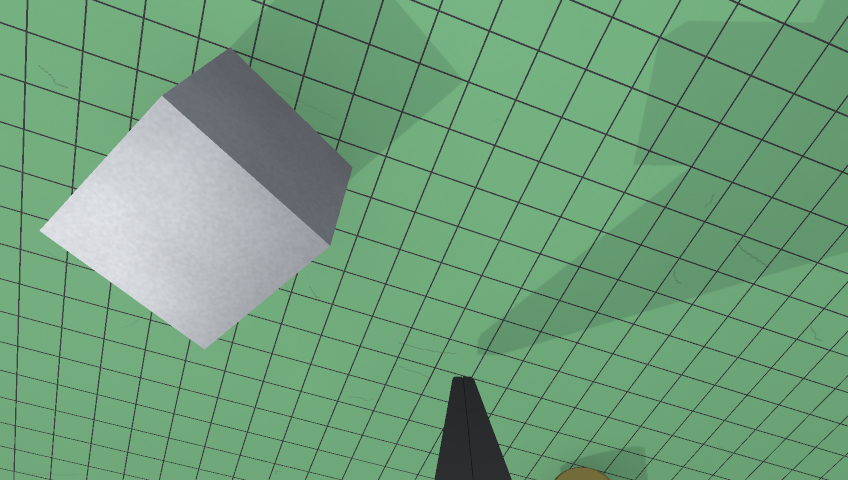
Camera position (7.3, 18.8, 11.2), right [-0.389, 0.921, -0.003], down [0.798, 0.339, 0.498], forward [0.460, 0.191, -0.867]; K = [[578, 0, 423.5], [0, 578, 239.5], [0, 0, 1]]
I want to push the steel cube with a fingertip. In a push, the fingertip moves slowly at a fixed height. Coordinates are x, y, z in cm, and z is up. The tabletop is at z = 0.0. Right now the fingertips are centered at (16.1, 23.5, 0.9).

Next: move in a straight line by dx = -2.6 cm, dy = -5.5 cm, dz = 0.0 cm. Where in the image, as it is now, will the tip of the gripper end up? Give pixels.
(268, 215)

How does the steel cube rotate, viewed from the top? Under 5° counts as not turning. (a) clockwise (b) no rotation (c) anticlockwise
b
